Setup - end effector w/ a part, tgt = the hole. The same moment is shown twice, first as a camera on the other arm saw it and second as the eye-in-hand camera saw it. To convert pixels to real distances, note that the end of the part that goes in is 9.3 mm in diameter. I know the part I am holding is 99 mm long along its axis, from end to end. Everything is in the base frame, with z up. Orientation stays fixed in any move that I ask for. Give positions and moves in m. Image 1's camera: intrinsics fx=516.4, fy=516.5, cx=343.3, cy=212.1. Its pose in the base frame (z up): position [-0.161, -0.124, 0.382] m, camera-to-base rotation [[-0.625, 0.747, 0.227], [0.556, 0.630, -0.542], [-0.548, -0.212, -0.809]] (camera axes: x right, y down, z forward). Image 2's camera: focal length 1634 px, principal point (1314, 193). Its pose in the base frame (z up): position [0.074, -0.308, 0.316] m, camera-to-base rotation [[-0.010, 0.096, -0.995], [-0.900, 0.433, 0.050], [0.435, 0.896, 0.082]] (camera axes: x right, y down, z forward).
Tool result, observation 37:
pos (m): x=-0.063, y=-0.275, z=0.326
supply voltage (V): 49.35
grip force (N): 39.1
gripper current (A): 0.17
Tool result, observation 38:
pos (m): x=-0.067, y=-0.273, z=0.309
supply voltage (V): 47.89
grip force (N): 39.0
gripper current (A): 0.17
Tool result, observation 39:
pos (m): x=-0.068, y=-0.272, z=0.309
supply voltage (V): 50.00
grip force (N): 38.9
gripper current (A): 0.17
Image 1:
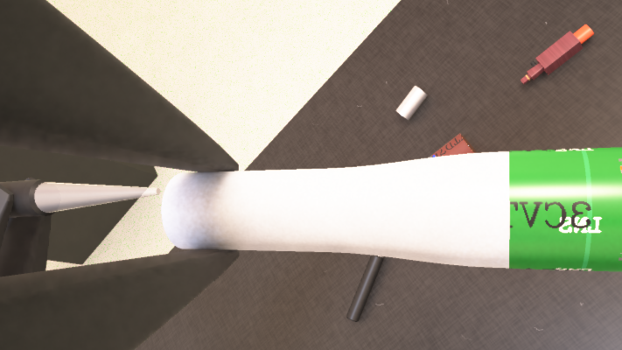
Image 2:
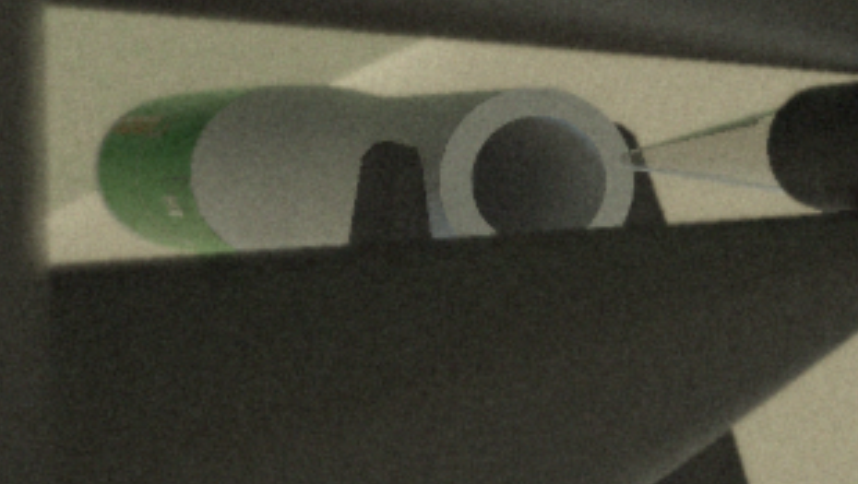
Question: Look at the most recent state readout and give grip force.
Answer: 38.9 N

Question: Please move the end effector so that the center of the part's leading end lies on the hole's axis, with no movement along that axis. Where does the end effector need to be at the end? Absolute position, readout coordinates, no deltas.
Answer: x=-0.064, y=-0.268, z=0.309

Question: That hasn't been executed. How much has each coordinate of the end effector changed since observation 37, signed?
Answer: x=-0.005, y=0.003, z=-0.017
